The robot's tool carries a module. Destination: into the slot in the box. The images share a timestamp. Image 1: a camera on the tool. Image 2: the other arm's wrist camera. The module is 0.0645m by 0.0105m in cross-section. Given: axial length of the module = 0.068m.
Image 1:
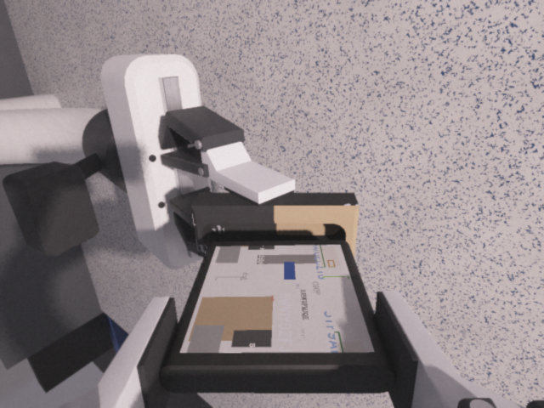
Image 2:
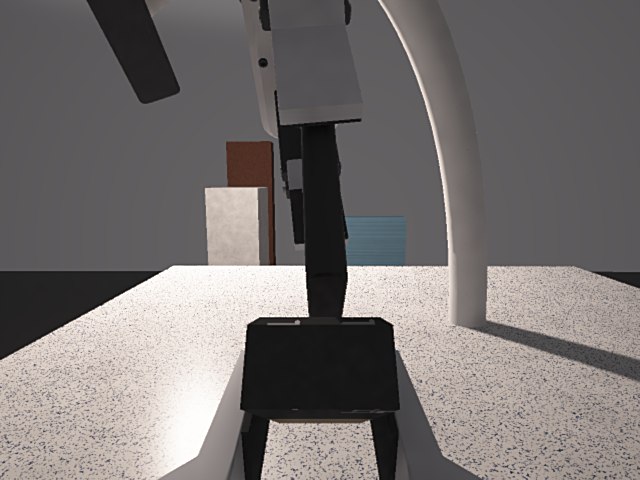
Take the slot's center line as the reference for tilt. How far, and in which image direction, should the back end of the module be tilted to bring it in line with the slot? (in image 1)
2.1° to the left

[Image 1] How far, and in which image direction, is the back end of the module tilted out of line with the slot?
2.1° to the right

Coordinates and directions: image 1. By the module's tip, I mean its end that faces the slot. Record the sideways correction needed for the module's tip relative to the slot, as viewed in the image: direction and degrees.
Right, 2.1°

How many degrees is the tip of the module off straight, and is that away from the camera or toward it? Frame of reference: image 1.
2.9°, away from the camera

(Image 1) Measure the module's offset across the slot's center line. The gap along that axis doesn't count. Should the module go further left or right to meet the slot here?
left

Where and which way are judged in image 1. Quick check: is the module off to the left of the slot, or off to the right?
It's off to the right.
